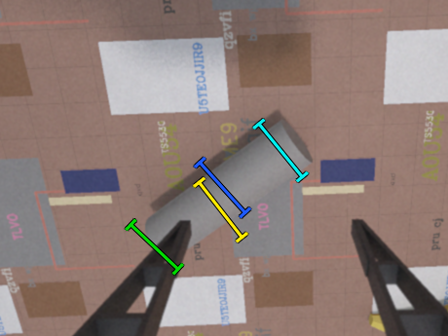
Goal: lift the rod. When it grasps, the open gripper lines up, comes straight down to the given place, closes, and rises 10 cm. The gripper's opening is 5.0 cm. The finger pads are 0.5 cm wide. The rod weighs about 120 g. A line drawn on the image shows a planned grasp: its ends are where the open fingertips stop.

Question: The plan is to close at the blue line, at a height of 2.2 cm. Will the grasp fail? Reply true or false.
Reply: false
